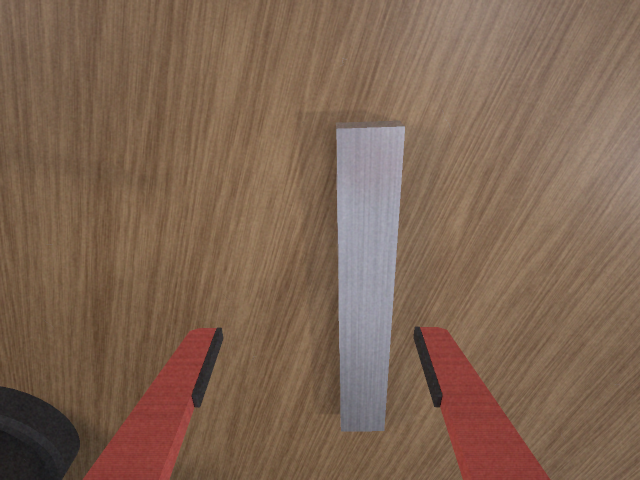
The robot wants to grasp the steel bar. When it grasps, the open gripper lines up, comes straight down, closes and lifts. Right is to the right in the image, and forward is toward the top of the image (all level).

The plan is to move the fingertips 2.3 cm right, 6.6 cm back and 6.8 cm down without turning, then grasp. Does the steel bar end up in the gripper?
Yes

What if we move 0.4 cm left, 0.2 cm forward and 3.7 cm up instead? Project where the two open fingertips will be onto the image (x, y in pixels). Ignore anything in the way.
[161, 441] and [430, 441]

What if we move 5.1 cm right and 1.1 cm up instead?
[394, 359] and [604, 358]

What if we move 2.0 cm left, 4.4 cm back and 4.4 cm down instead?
[214, 341] and [340, 340]

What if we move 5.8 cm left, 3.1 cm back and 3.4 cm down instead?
[116, 333] and [253, 332]

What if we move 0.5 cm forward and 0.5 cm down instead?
[224, 309] and [412, 307]

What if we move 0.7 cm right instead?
[244, 332] and [435, 331]

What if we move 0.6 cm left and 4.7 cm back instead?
[221, 430] and [381, 430]

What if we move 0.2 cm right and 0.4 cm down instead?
[232, 324] and [417, 323]
